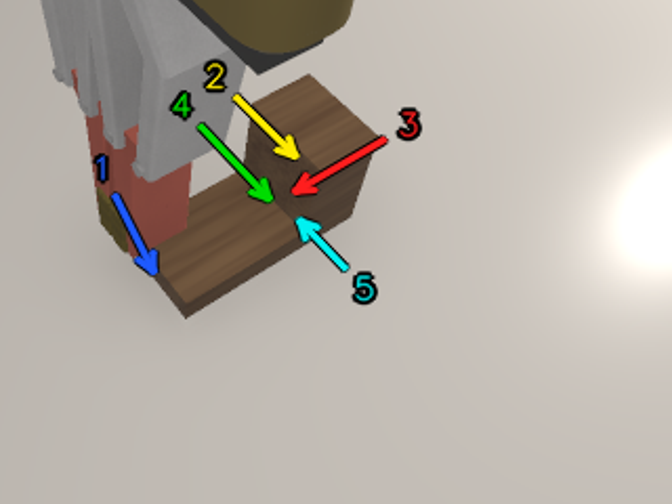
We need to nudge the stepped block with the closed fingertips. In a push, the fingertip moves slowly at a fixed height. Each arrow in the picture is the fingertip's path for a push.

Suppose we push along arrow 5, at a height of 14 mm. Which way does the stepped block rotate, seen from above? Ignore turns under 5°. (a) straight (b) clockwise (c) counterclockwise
a
